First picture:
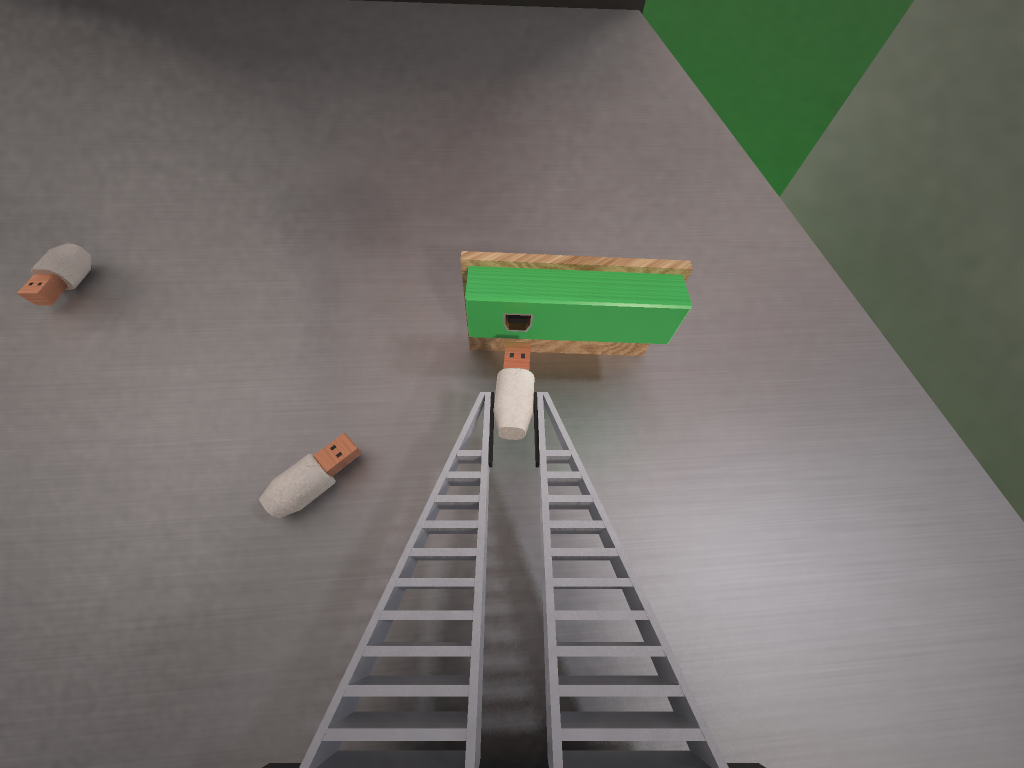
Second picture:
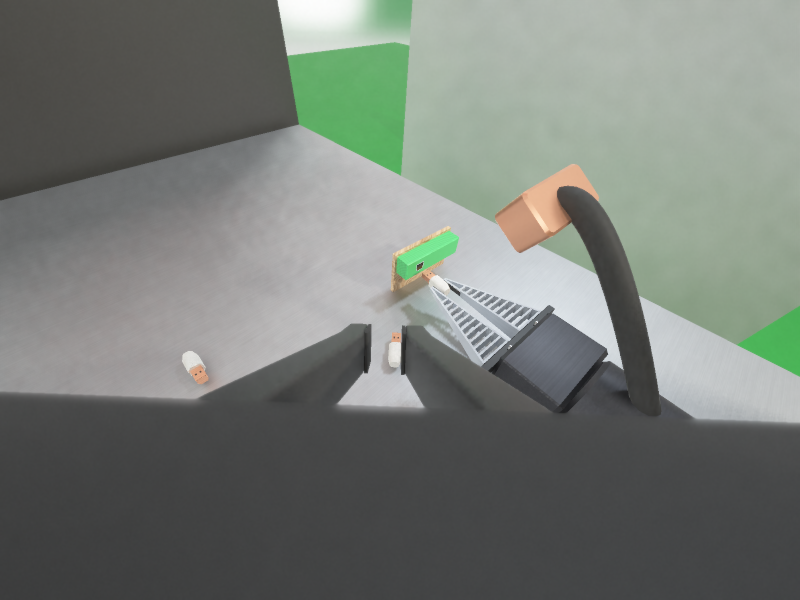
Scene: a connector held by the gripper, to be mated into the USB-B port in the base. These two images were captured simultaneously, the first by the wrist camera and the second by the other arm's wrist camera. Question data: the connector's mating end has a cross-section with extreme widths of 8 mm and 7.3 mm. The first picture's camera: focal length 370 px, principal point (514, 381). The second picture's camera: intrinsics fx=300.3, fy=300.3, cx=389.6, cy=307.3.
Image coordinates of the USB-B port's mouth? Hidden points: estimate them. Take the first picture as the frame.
(517, 322)
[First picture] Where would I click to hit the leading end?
(518, 348)
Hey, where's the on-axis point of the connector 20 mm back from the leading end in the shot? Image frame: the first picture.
(514, 400)
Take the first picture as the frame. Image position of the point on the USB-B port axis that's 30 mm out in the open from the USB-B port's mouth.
(516, 402)
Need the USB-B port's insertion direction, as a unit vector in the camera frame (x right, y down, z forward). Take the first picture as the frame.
[0.01, -0.85, 0.53]
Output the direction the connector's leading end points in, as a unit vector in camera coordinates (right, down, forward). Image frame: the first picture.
[0.07, -0.84, 0.53]
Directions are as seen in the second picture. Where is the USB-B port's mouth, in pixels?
(419, 266)
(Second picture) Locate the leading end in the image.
(424, 273)
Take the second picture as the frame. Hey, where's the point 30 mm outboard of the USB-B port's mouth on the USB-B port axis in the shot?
(442, 283)
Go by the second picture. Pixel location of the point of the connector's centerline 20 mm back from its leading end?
(438, 285)
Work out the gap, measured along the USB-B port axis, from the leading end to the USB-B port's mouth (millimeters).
7.1
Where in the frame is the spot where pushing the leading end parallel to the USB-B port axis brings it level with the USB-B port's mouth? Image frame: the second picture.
(419, 269)
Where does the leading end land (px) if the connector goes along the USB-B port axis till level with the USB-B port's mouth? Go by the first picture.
(518, 331)
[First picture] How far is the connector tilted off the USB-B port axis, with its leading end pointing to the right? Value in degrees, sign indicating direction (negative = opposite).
+3.2
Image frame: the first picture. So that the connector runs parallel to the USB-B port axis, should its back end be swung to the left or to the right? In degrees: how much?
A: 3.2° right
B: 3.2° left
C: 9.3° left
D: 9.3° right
A
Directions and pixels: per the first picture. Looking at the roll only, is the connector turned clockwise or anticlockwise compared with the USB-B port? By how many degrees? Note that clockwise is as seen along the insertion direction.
2.3° anticlockwise
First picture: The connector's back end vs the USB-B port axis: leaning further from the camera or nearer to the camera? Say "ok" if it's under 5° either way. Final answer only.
ok
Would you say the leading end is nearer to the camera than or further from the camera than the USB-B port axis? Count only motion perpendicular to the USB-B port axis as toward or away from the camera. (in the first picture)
Further
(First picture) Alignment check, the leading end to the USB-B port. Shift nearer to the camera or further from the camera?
Nearer
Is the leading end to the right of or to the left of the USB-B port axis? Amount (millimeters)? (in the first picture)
0.3 mm right
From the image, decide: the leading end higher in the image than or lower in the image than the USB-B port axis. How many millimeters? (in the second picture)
2.6 mm lower
